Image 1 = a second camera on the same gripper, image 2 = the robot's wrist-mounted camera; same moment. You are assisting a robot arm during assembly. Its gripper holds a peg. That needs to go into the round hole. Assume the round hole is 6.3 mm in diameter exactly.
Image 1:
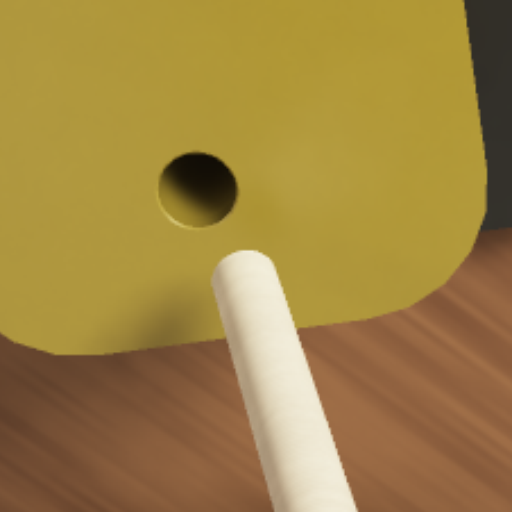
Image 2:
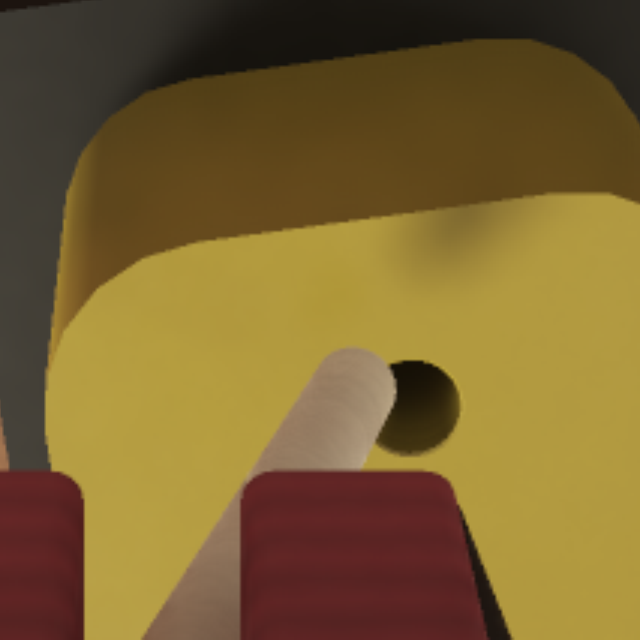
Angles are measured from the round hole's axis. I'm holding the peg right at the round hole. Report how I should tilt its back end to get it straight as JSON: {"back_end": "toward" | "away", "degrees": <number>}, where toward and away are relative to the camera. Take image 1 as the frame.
{"back_end": "toward", "degrees": 5}
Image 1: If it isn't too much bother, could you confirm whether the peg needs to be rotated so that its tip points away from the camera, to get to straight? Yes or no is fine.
Yes
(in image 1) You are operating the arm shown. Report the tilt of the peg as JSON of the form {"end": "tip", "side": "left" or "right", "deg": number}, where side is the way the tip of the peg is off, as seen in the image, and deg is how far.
{"end": "tip", "side": "left", "deg": 15}
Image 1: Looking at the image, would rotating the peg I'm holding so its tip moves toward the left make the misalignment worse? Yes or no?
Yes
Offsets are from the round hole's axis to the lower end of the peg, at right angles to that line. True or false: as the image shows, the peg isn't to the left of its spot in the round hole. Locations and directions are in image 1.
True
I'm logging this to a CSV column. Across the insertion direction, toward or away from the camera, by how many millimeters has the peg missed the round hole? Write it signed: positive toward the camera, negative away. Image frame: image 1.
-3.3
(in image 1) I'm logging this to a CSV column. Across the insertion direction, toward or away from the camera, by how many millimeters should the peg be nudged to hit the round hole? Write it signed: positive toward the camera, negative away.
3.3
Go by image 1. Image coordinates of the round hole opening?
[197, 191]
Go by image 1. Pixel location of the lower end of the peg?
[244, 278]
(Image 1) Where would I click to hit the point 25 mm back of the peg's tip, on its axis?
[303, 473]
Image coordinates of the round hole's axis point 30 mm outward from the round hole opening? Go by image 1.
[150, 349]
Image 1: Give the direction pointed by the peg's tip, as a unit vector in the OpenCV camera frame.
[-0.22, -0.42, 0.88]
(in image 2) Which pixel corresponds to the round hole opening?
[411, 407]
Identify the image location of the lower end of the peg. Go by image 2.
[354, 388]
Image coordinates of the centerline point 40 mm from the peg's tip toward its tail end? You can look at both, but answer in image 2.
[218, 624]
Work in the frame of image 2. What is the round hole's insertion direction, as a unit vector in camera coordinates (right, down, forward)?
[0.00, -0.19, 0.98]
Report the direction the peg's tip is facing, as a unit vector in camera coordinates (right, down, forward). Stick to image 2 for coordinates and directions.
[0.22, -0.04, 0.97]
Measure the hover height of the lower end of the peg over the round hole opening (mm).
7.2 mm
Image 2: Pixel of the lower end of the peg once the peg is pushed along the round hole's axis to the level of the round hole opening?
[345, 340]
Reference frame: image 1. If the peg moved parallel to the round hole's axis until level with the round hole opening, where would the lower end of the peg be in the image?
[251, 244]
